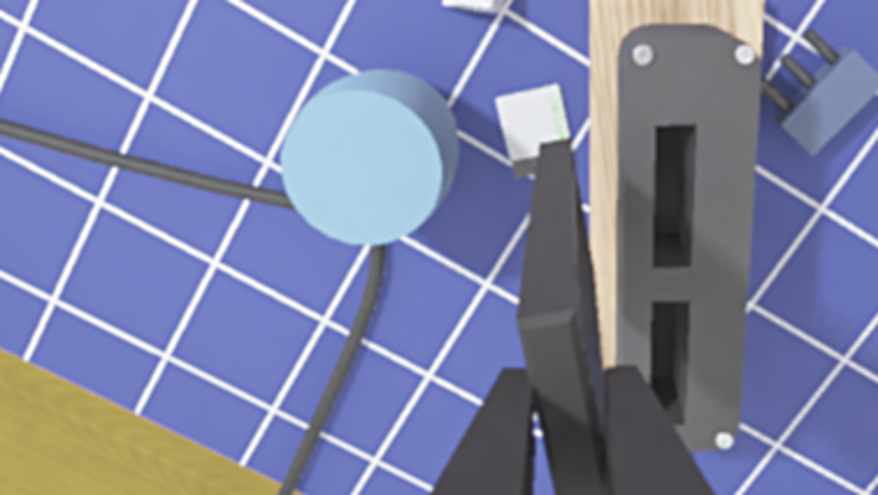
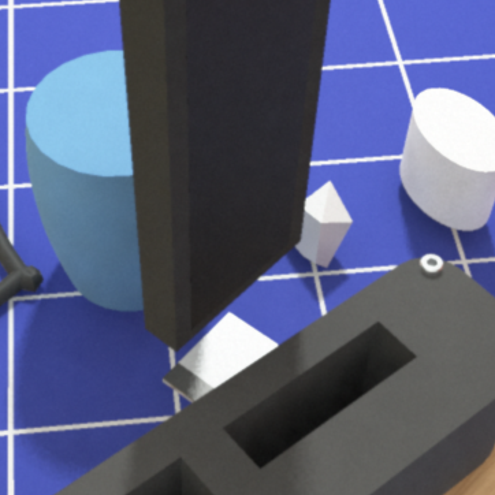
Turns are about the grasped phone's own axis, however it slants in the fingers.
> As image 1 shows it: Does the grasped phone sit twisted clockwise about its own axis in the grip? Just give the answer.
no

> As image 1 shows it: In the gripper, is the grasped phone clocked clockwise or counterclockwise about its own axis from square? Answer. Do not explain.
counterclockwise

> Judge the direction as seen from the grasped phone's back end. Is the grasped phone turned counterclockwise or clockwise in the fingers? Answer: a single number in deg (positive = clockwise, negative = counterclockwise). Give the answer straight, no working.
-10
